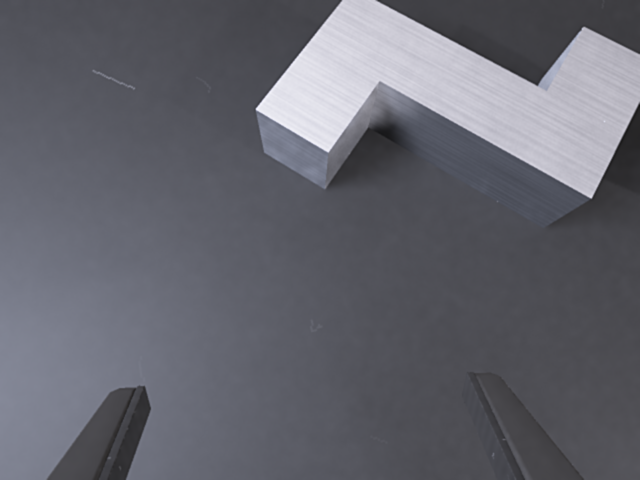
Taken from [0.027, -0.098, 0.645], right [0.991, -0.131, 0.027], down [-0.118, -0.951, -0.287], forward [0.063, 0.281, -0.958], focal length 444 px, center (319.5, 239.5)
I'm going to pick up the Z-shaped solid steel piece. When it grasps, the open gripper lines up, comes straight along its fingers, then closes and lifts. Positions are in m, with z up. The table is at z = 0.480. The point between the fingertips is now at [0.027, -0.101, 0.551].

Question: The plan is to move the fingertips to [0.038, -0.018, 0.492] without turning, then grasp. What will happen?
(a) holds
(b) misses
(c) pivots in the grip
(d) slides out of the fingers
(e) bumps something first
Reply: d

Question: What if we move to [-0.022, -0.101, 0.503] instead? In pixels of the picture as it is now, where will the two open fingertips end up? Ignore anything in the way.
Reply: [35, 411] and [250, 402]

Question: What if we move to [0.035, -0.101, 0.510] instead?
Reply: [225, 385] and [442, 376]

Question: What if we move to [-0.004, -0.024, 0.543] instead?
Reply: [33, 97] and [276, 93]

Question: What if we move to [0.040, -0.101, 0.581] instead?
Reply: [173, 393] and [628, 374]

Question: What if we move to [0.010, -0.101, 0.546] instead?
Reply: [71, 407] and [375, 394]

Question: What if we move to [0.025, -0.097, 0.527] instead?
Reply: [171, 372] and [419, 362]

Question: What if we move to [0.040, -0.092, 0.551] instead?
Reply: [213, 338] and [515, 327]
